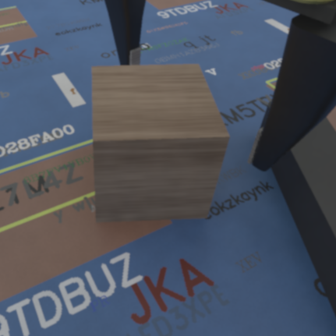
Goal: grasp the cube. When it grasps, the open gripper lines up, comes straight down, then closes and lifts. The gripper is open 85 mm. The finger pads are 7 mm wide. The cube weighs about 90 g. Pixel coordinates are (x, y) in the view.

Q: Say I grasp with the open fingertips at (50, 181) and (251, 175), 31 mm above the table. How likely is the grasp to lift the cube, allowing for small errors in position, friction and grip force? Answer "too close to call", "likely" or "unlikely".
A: too close to call
